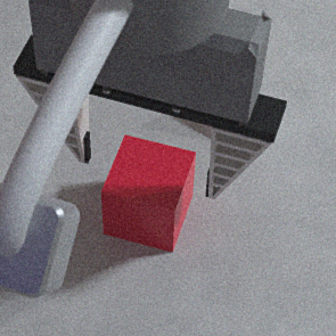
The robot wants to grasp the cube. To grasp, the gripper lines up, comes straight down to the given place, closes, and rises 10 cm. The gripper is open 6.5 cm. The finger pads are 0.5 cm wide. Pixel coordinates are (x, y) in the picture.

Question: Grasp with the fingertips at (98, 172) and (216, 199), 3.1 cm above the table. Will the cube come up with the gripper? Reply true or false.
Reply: true
